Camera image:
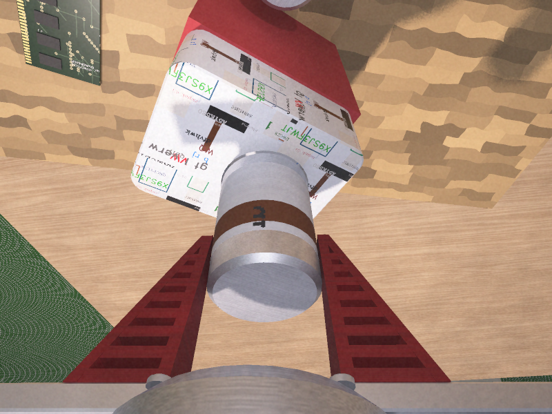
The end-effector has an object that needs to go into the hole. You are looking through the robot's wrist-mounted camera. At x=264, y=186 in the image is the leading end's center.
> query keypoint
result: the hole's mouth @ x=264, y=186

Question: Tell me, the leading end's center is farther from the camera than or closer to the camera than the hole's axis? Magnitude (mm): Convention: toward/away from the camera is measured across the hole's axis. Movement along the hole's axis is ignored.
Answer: 3.2 mm closer

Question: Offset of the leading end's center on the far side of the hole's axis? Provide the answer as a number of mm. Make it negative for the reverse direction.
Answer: -3.2

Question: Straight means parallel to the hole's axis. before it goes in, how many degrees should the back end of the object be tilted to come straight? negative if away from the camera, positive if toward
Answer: -2°

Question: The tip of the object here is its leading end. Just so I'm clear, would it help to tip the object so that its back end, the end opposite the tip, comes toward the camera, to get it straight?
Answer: No

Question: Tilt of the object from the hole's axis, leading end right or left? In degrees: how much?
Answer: 1° left

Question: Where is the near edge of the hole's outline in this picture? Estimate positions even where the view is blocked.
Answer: x=265, y=150

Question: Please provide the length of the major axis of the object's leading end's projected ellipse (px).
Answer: 76

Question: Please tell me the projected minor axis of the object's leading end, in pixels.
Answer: 59

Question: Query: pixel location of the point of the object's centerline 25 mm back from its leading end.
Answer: x=264, y=227

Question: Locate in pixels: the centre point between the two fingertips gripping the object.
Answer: x=265, y=239

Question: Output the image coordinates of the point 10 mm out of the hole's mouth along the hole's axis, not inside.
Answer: x=264, y=201

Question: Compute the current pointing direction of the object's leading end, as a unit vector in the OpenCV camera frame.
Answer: [-0.03, -0.67, 0.74]

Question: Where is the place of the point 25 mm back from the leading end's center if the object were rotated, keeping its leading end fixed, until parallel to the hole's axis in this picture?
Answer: x=263, y=228

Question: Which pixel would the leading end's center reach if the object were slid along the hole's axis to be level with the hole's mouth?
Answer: x=264, y=181

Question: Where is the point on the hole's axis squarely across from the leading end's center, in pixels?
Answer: x=264, y=191
